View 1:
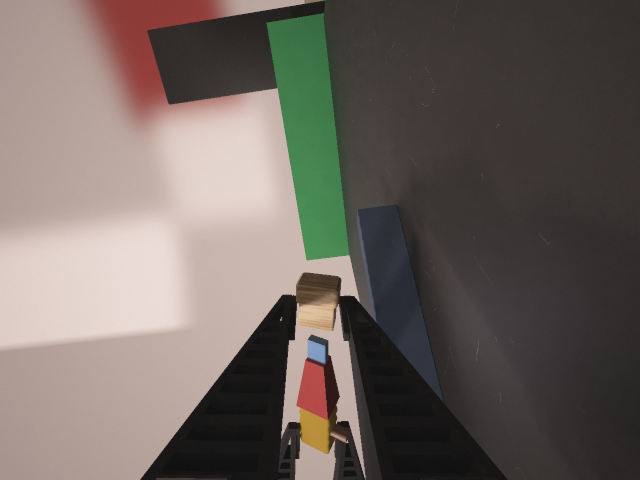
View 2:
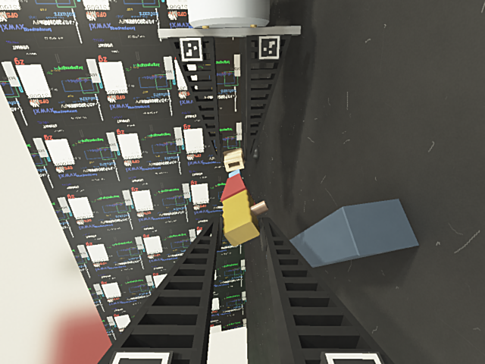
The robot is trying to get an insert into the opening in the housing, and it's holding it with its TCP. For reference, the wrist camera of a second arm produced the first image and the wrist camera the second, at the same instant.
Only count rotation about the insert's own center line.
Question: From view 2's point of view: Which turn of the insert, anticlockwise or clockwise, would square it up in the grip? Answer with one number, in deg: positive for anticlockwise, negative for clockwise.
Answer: -30
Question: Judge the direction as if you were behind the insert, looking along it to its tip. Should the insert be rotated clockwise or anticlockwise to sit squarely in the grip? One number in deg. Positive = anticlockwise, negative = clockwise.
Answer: -30
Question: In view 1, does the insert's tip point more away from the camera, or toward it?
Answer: Toward
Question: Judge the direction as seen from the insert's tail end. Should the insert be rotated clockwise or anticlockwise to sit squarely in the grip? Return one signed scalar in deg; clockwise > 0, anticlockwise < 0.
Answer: 30
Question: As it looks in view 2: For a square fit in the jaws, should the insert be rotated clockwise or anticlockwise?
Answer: Clockwise
